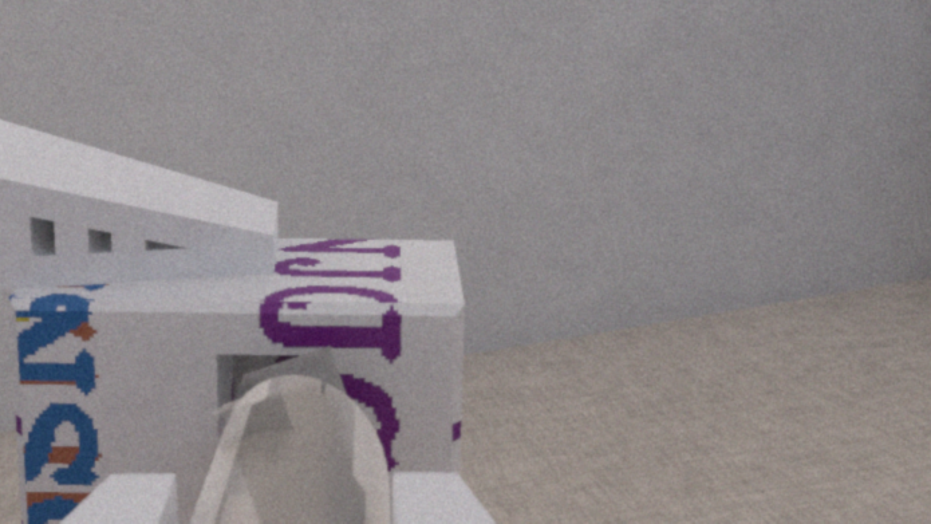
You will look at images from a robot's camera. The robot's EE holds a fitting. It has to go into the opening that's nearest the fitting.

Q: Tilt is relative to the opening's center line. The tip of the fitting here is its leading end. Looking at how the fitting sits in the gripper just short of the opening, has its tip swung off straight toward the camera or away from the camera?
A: Its tip has swung 6.3° away from the camera.
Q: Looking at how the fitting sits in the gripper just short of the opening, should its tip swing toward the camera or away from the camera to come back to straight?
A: Its tip should swing 6.3° toward the camera.
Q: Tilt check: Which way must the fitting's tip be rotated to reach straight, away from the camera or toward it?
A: The tip must be rotated 6.3° toward the camera.
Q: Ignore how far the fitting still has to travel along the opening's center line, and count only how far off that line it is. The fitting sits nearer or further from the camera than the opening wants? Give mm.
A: Nearer, 3 mm.
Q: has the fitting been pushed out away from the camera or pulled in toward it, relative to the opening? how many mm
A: pulled in toward the camera, 3 mm
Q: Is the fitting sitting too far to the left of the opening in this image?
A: No
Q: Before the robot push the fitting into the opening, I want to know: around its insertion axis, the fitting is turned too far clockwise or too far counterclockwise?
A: Too far counterclockwise
